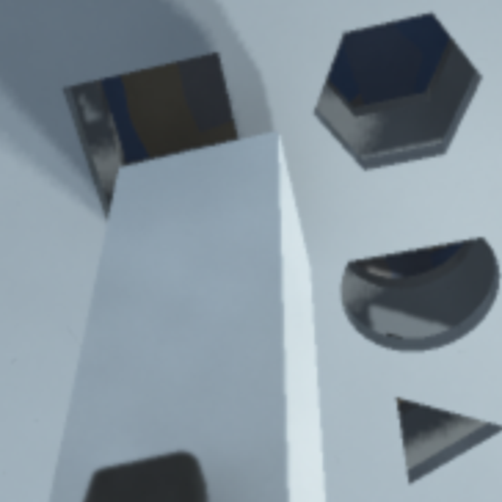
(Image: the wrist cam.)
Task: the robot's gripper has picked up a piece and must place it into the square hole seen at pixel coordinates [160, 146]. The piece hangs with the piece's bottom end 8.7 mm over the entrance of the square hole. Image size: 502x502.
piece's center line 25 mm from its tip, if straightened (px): (211, 291)
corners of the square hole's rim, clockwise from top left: (62, 87), (218, 51), (252, 200), (109, 229)

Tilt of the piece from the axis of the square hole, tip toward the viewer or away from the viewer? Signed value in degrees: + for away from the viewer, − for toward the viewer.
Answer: -3.4

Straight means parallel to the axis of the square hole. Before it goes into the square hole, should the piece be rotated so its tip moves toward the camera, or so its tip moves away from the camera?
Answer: It should be rotated so its tip moves away from the camera.
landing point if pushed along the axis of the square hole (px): (220, 193)

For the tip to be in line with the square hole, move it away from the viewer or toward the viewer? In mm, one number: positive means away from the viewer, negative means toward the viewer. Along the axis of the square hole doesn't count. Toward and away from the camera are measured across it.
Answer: -7.3

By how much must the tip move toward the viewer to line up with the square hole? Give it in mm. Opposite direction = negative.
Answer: 7.3

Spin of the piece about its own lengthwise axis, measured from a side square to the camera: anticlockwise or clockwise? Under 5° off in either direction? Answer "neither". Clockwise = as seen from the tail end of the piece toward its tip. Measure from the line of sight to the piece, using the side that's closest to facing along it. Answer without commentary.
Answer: anticlockwise

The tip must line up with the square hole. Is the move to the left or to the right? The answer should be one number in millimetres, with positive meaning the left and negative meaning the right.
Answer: 11.9

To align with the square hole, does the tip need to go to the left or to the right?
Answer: left
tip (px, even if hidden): (218, 216)
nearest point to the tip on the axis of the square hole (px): (156, 167)
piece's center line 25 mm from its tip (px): (213, 299)
